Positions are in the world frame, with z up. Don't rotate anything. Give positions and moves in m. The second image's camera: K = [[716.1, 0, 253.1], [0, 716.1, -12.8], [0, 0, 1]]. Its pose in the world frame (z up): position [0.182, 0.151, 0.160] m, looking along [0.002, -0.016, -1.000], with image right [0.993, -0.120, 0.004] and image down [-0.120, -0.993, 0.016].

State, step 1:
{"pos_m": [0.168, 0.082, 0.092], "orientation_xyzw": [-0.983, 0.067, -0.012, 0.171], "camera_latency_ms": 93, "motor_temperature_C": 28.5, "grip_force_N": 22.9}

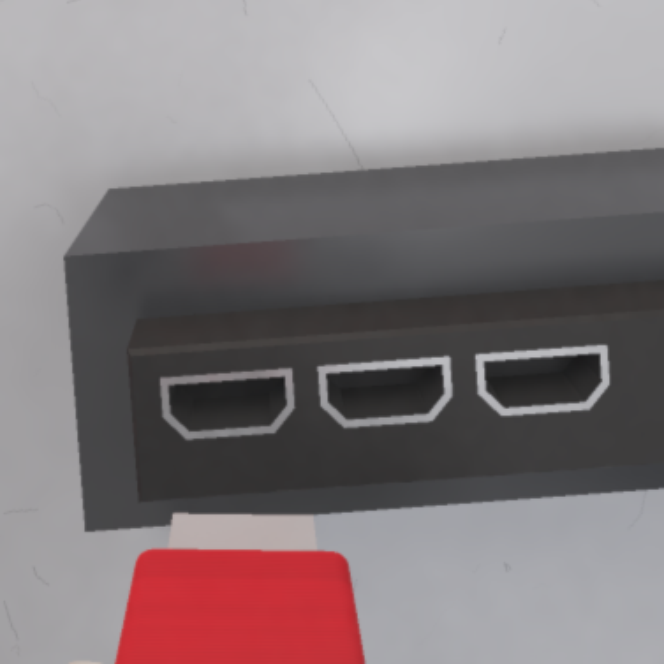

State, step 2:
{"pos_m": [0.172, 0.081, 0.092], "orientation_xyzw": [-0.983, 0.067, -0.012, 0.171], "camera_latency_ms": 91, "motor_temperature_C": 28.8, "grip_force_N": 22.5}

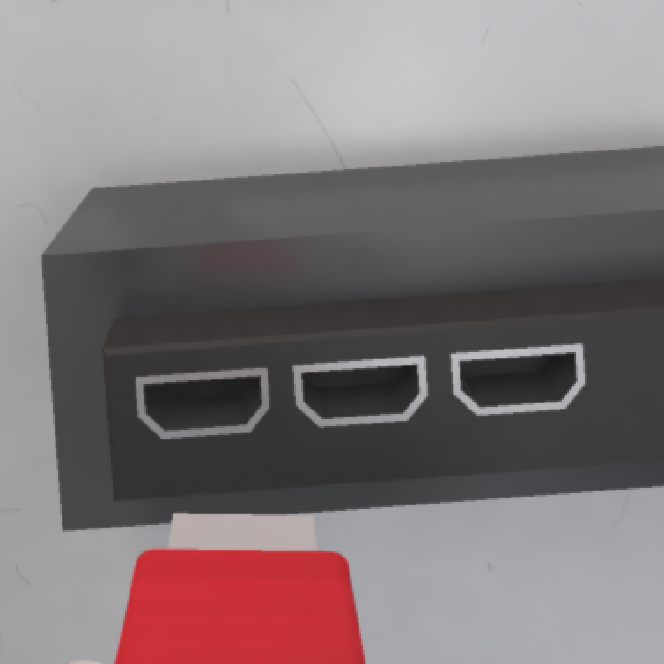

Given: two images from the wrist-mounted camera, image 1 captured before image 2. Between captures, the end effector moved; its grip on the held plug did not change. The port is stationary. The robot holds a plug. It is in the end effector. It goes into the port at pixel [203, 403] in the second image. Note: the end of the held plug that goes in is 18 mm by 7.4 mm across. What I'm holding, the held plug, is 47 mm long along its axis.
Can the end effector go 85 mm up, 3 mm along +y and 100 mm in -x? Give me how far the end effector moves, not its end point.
[-0.100, 0.003, 0.085]
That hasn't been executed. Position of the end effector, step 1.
[0.168, 0.082, 0.092]
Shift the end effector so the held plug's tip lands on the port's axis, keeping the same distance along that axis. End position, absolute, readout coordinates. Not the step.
[0.166, 0.088, 0.092]
